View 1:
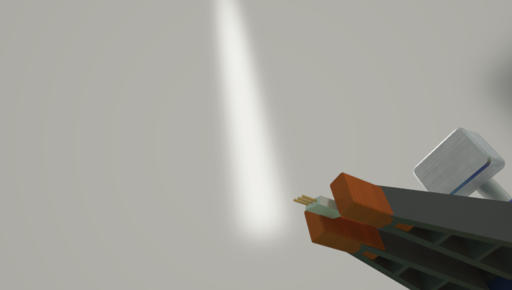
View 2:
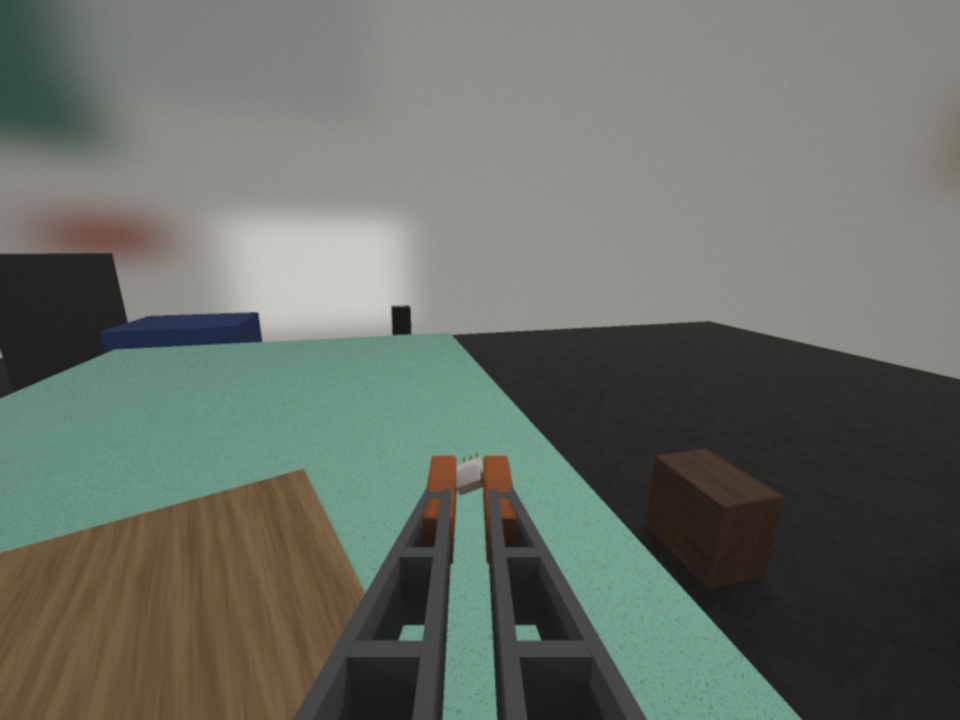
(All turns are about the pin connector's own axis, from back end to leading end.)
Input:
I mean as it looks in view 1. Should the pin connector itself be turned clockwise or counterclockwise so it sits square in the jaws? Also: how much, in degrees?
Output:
23° counterclockwise

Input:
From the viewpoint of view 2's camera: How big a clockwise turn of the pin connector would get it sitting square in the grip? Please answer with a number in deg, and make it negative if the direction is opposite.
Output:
23

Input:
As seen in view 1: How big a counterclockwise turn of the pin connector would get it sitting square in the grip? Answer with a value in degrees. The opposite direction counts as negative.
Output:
23
